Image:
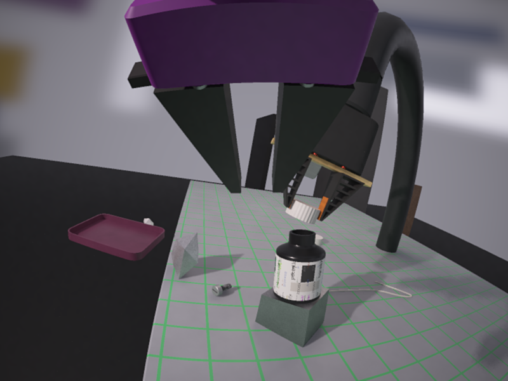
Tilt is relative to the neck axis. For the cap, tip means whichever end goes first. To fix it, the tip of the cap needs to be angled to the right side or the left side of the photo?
It needs to be angled to the right side.

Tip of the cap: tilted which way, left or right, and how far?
19.8° to the left

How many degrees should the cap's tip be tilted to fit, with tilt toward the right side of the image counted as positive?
19.8°

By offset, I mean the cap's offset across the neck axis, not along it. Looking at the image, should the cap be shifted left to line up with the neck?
No
